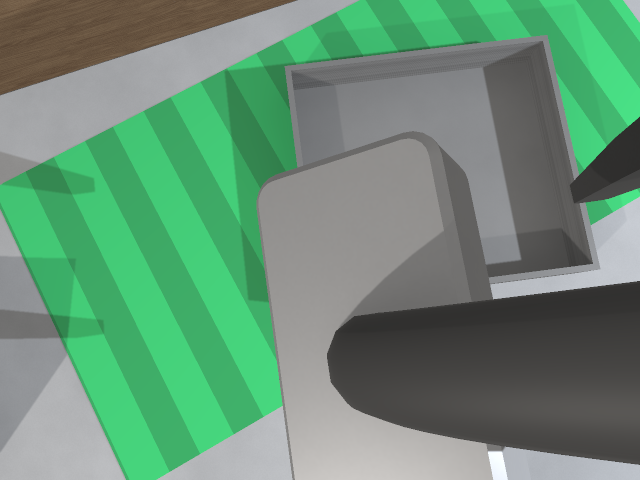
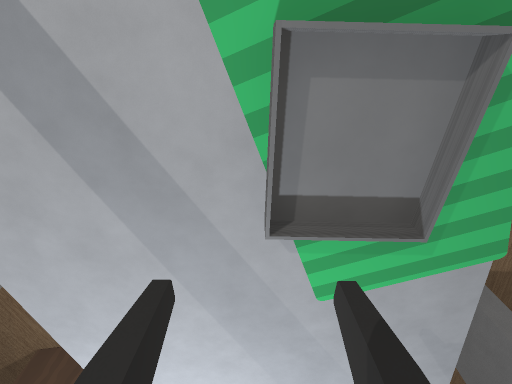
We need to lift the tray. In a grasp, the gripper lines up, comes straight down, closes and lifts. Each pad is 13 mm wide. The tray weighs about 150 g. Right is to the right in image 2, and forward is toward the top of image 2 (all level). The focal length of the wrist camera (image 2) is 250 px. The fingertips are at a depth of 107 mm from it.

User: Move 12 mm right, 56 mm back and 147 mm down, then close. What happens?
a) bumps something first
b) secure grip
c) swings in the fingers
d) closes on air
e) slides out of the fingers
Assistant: b

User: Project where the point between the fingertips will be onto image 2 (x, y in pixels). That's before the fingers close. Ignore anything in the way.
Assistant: (267, 210)

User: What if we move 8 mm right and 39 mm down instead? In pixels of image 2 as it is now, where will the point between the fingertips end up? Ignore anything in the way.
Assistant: (268, 232)

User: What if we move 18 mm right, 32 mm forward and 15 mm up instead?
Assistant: (312, 258)

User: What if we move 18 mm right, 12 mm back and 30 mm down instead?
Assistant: (287, 259)

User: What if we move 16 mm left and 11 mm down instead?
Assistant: (219, 270)

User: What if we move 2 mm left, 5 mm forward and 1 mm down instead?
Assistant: (248, 279)

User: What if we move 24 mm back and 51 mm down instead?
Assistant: (255, 250)

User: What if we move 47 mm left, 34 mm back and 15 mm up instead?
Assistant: (146, 371)

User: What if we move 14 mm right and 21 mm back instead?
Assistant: (283, 320)
